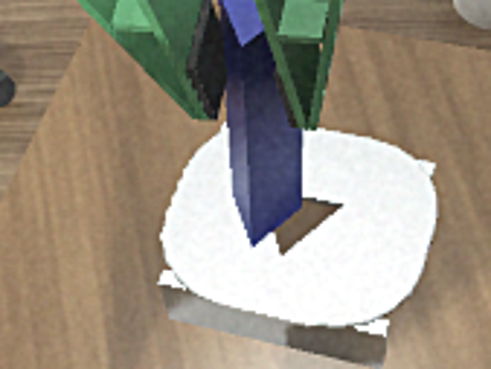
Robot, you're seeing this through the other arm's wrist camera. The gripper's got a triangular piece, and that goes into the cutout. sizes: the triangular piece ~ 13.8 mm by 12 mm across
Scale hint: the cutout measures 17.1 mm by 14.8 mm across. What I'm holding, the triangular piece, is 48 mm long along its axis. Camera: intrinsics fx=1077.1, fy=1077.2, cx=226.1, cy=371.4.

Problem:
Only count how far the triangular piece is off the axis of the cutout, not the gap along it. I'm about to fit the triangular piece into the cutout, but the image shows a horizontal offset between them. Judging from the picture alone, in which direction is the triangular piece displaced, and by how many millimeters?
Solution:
Left, 6.4 mm.
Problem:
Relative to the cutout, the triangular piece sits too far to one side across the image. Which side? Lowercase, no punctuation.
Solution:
left
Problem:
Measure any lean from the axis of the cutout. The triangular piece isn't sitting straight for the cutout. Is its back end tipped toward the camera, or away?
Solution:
Away
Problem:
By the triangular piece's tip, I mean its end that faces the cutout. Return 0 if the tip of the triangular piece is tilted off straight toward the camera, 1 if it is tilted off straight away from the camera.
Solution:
0
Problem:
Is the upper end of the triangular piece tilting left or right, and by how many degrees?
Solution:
Right, 3 degrees
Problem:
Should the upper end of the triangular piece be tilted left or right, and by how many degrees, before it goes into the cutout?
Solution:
Left, 3 degrees
